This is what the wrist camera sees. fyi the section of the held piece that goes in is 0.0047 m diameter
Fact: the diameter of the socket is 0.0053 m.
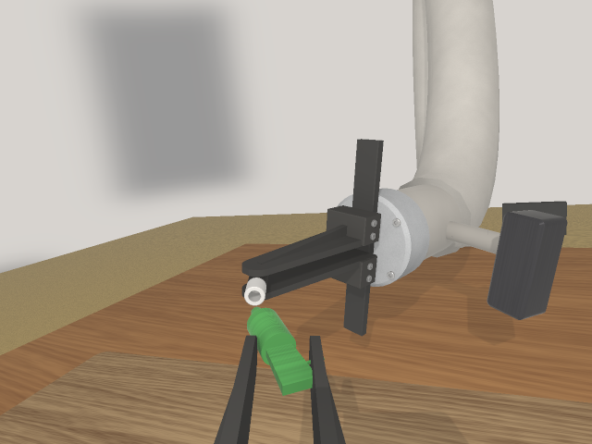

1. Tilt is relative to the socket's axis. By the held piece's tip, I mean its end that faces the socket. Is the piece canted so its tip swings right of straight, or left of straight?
Left
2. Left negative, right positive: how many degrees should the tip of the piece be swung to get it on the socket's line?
21°
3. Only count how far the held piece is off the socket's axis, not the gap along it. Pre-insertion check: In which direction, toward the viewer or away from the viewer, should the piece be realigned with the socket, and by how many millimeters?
Toward the viewer, 1.2 mm
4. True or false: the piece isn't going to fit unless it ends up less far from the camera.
True
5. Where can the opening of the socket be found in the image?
[254, 296]
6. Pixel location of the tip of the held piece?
[256, 311]
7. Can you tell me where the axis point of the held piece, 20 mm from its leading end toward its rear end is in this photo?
[272, 338]
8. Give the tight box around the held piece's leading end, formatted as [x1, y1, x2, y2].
[250, 306, 261, 316]
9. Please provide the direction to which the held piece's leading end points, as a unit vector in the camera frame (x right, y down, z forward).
[-0.38, -0.27, 0.88]
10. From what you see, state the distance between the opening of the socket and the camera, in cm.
16.7 cm
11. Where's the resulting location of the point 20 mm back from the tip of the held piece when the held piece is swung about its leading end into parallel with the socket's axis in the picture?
[251, 339]
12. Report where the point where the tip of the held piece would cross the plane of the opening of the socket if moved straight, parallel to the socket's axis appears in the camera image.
[258, 299]
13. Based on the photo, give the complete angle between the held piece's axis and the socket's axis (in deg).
22
